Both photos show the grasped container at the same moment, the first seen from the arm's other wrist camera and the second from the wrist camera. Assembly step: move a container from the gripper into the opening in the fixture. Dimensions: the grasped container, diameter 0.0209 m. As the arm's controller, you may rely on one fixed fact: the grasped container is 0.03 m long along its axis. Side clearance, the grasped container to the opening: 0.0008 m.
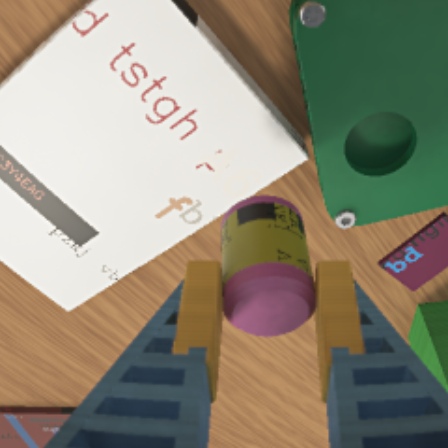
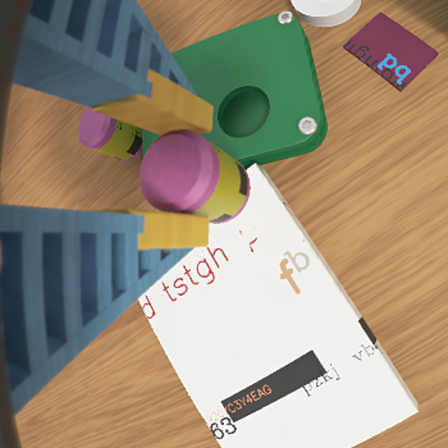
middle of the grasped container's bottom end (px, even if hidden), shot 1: [261, 221]
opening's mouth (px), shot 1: [381, 145]
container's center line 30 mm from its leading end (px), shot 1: [270, 313]
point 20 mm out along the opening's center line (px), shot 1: [399, 184]
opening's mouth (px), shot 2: [243, 111]
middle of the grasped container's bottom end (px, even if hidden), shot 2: [220, 191]
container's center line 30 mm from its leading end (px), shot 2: [170, 168]
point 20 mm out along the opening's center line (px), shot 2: [219, 90]
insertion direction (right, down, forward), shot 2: [0.33, 0.10, 0.94]
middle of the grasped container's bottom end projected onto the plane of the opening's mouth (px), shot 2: [251, 204]
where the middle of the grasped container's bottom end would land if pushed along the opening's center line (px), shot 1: [255, 168]
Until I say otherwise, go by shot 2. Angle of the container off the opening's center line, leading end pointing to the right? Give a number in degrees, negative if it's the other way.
-3
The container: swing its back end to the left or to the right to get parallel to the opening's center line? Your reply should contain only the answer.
left
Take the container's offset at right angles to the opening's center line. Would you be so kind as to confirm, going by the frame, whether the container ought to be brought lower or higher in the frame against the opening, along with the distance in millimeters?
Higher, 38 mm
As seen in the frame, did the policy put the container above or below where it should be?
Below
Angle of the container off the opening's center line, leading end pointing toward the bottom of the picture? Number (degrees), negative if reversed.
-1
